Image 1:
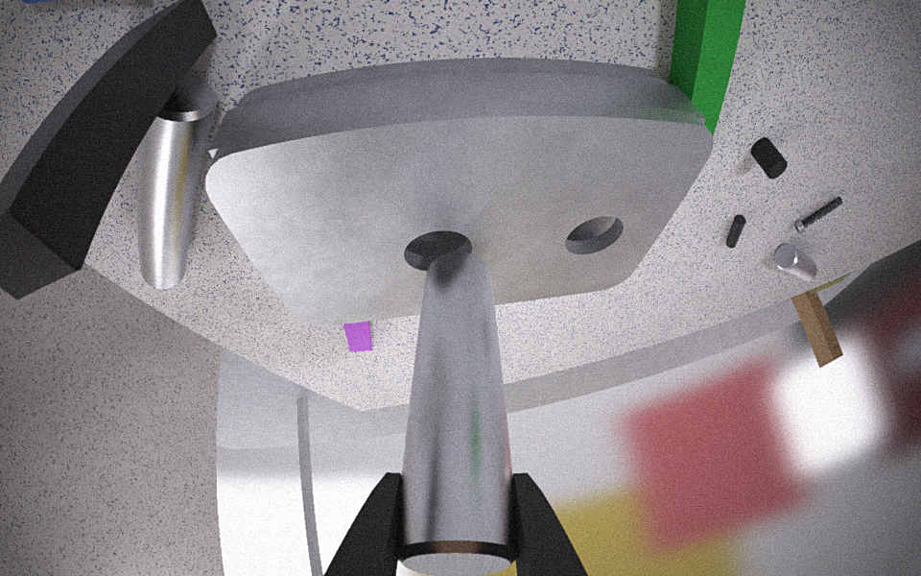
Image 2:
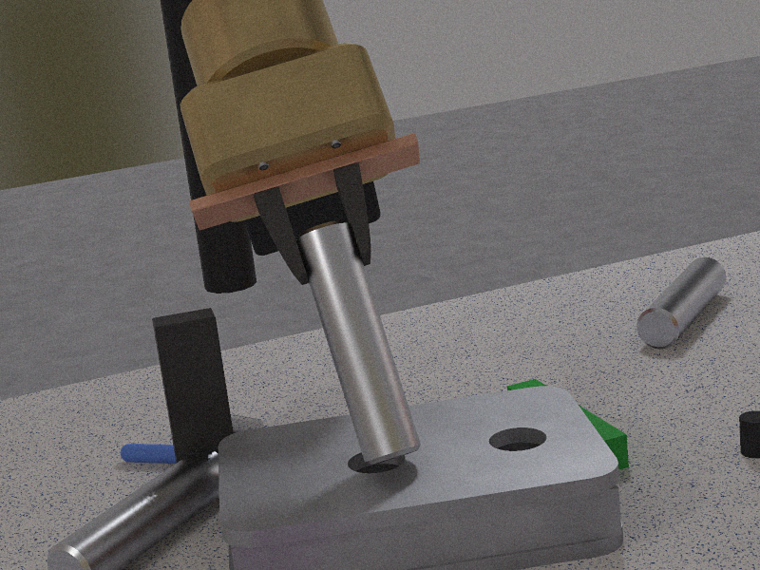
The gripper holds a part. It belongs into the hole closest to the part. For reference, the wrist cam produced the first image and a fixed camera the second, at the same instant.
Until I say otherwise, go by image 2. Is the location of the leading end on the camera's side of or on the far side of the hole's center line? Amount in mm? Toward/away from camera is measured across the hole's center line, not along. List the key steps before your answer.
Image 2: leading end at (394, 457), hole at (376, 460)
Image 1: leading end at (458, 277), hole at (438, 252)
Let g be the gap along the axis, d the offset away from image 2's camera, and s the offset to the right in image 2
s ≈ 8.0 mm
In image 2 it looks 0.3 mm out along the axis: 0.91 g + 0.4 d = 0.3
In image 1 it looks 11.1 mm out along the axis: 0.82 g - 0.57 d + 0.08 s = 11.1
Solving: g = 5.1 mm, d = -11.0 mm
Answer: Camera's side, 11.0 mm

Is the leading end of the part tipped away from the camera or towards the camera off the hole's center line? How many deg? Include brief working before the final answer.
If it were straight, the part would be seen about 66° from end-on
It's seen about 91° from end-on
Its tail end leans 91 - 66 = 25° away from the camera, so its leading end points towards the camera
Answer: Towards, 25 degrees

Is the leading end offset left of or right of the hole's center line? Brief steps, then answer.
Leading end at (394, 457), hole at (376, 460)
Gap along the axis ≈ 5.2 mm
Pushed straight in, it lands at (395, 468)
Its miss has a component of 18.0 px right
Scale that way ≈ 2.25 px/mm
Offset = 18.0 / 2.25 = 8.0 mm
Answer: Right

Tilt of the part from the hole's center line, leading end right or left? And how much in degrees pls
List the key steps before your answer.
Leading end at (394, 457)
50 mm back along its center line: (360, 350)
If it were straight, that would be at (381, 351)
The difference has a component of 21.1 px left
At about 2.28 px/mm, that's 21.1 / 2.28 = 9.3 mm
Its tail end leans asin(9.3 / 50) = 11° that way, so its leading end points right
Answer: Right, 11 degrees
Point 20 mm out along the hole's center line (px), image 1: (445, 298)
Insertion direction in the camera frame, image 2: [0.11, 0.95, 0.29]
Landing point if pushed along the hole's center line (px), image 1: (456, 266)

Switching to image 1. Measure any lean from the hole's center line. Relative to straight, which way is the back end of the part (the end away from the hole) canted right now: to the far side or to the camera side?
Camera side
